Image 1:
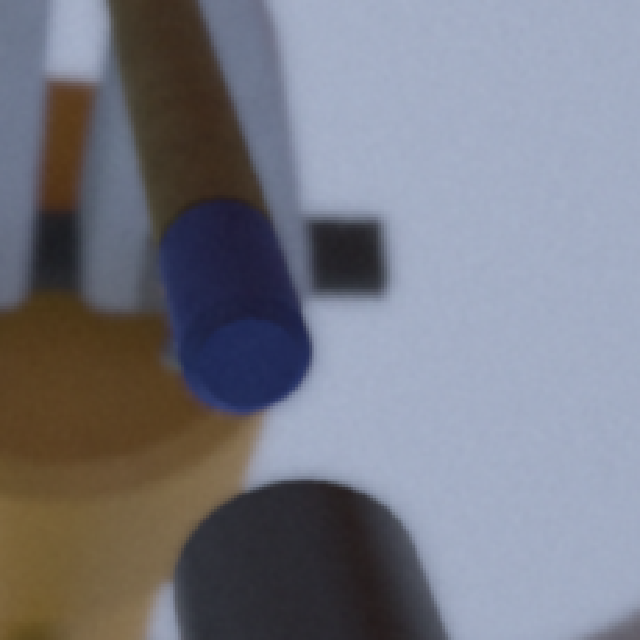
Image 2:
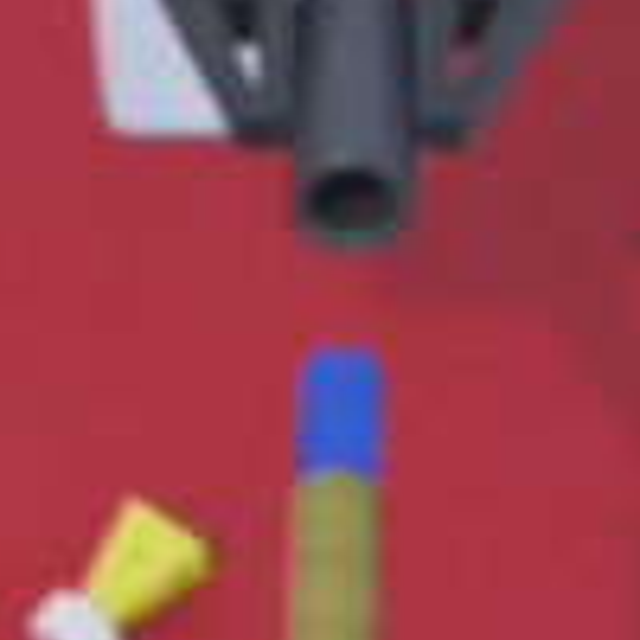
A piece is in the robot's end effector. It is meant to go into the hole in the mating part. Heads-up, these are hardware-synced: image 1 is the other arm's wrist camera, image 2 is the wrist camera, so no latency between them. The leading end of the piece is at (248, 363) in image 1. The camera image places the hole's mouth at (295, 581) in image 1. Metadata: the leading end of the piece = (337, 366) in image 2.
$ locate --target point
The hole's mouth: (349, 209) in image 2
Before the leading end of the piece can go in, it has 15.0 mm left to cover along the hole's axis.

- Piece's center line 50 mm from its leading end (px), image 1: (163, 49)
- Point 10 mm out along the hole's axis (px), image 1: (267, 476)
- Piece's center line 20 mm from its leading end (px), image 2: (332, 546)
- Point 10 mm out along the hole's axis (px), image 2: (347, 292)
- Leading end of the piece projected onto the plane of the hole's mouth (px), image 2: (341, 241)
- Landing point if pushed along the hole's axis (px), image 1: (288, 509)
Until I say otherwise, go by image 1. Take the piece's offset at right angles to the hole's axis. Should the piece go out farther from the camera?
Yes
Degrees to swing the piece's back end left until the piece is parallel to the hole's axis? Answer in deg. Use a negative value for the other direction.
0
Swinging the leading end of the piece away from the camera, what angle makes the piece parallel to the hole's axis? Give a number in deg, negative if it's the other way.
0
